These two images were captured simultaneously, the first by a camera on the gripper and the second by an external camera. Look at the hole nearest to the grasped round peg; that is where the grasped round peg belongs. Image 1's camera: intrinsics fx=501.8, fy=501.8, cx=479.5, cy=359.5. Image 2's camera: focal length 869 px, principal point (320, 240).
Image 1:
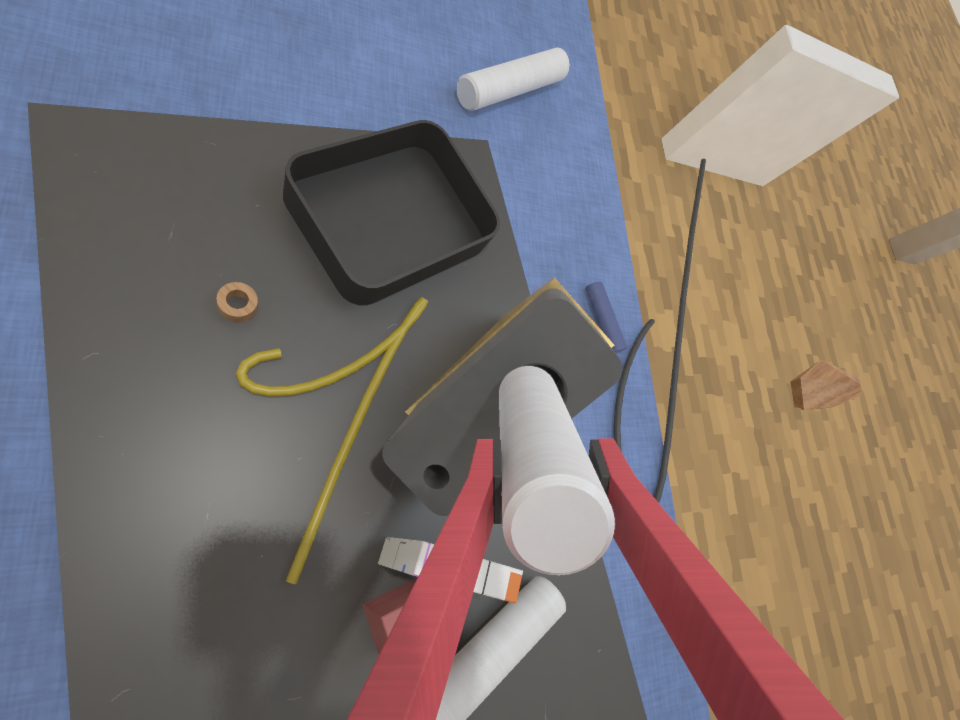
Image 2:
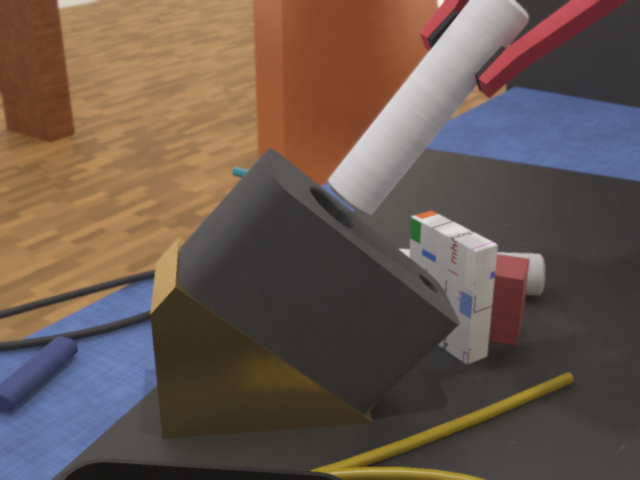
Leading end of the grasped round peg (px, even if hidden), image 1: (527, 393)
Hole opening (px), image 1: (536, 393)
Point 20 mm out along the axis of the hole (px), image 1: (536, 405)
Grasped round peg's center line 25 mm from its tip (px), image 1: (531, 409)
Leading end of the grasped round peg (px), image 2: (347, 199)
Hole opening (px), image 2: (332, 207)
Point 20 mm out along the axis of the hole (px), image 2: (359, 178)
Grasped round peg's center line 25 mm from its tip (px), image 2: (379, 160)
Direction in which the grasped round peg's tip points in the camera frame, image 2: [-0.61, 0.76, 0.22]
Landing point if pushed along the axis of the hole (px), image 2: (335, 212)
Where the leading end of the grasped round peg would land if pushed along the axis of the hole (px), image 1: (528, 388)
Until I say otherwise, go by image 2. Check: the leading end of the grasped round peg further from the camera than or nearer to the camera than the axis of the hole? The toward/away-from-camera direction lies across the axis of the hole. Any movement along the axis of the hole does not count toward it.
Nearer
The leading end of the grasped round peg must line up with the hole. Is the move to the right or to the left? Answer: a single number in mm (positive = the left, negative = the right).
3
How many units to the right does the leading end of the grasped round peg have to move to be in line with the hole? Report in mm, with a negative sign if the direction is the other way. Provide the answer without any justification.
-3
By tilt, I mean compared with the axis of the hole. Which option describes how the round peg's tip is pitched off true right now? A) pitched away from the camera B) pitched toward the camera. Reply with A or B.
B
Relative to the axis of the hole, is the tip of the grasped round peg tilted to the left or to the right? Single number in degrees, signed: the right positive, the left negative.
4.5
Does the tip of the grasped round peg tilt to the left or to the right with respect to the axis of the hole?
Right
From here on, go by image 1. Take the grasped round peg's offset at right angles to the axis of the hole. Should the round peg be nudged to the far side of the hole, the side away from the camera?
Yes
